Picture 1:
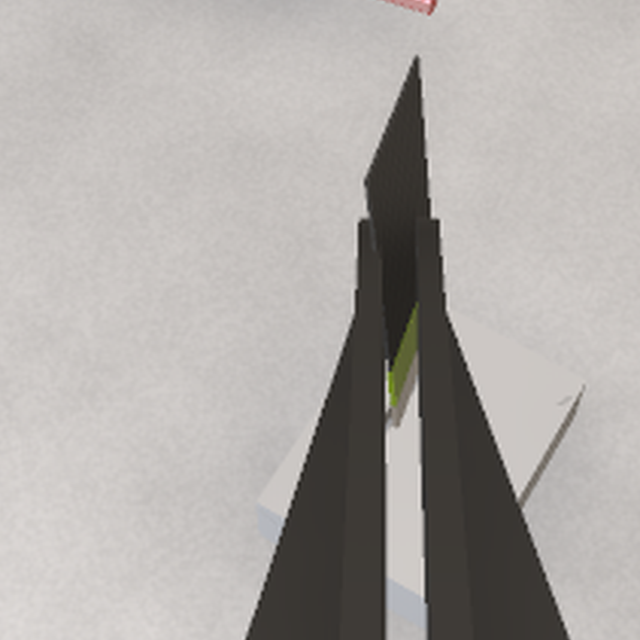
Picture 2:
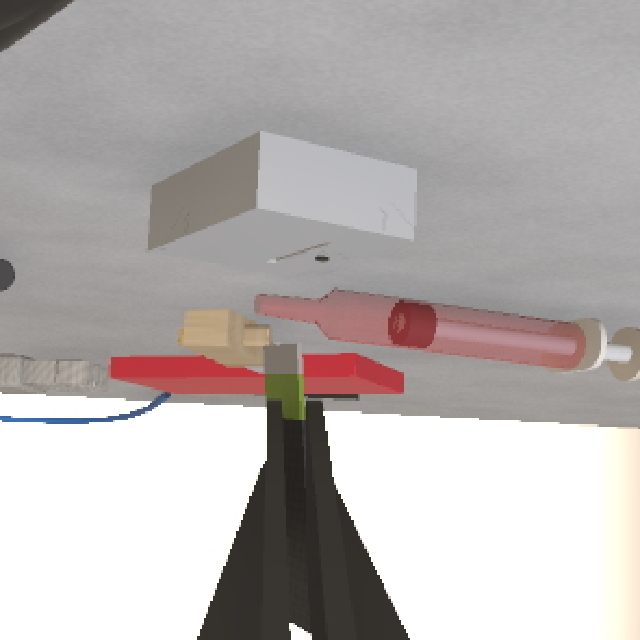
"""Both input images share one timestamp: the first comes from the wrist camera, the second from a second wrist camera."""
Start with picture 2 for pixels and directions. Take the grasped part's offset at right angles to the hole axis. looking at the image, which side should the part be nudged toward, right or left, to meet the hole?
right
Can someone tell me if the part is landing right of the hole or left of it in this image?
It's landing left of it.
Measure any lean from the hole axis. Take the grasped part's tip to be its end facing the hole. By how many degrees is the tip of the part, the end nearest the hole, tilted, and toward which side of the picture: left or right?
6° to the left
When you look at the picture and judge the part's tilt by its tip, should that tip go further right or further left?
The tip should go further right.
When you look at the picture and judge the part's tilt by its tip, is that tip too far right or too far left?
The tip is too far left.
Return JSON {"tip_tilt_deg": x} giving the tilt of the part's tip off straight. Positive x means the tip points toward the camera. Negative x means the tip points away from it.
{"tip_tilt_deg": 8}
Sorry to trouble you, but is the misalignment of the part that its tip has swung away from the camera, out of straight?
No
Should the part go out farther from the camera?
Yes
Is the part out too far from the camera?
No
